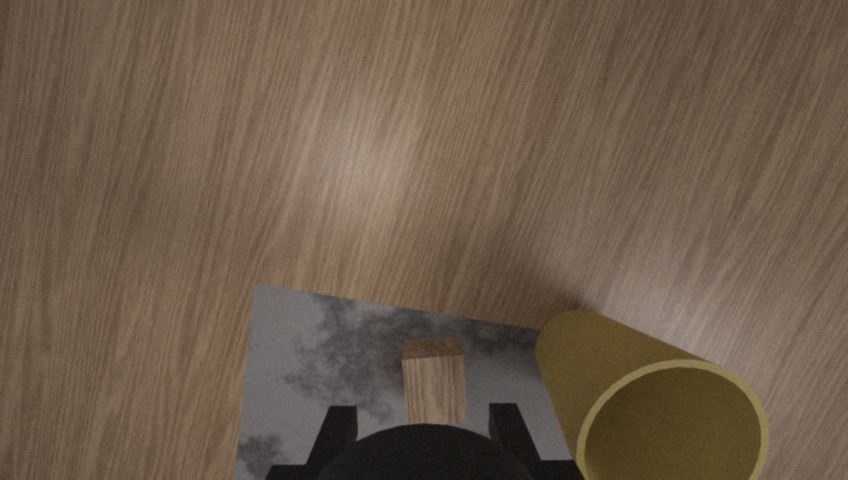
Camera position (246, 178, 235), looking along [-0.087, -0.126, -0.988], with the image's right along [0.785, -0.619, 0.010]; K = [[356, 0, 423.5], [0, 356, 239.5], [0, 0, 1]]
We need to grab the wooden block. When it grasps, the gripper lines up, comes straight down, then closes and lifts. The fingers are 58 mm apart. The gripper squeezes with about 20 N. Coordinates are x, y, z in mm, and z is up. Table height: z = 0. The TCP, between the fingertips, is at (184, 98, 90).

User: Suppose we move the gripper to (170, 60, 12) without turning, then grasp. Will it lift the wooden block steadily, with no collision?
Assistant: Yes

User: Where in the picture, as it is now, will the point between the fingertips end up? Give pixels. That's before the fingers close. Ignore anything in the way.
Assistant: (439, 393)

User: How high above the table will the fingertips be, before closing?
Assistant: 12 mm
